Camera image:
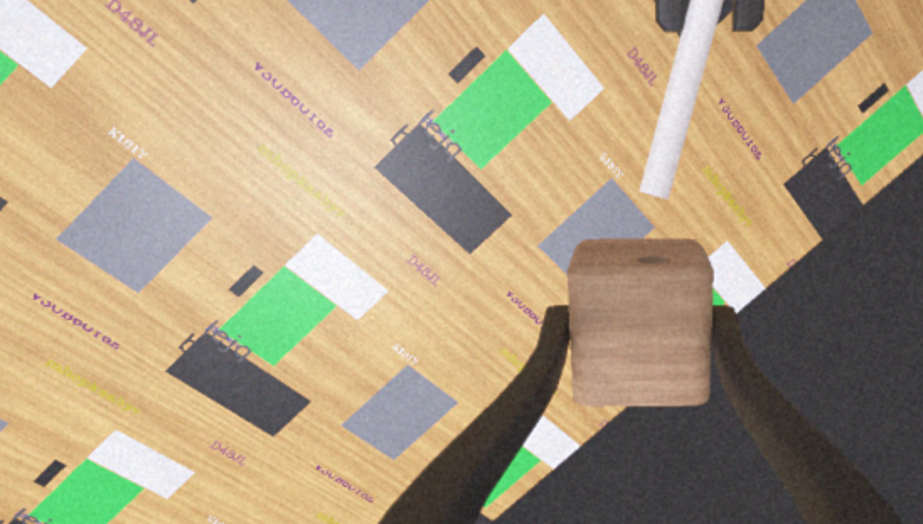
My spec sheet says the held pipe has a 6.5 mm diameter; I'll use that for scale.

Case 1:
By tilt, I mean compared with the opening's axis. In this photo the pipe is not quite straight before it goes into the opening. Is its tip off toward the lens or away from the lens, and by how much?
Toward the lens, 9°
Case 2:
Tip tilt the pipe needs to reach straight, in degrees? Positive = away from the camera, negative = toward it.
+9°
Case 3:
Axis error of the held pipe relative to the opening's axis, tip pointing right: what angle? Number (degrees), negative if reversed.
-15
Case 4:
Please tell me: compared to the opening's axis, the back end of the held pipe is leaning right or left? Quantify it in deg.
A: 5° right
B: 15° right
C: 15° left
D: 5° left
B
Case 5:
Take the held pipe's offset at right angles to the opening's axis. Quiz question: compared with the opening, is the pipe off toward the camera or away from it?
Away from it
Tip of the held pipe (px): [653, 195]
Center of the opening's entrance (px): [654, 259]
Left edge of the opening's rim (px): [637, 259]
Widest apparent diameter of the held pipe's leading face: 30 px
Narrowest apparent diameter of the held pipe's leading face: 0 px
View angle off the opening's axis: 76°
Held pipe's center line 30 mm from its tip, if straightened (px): [654, 42]
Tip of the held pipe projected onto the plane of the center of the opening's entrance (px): [653, 253]
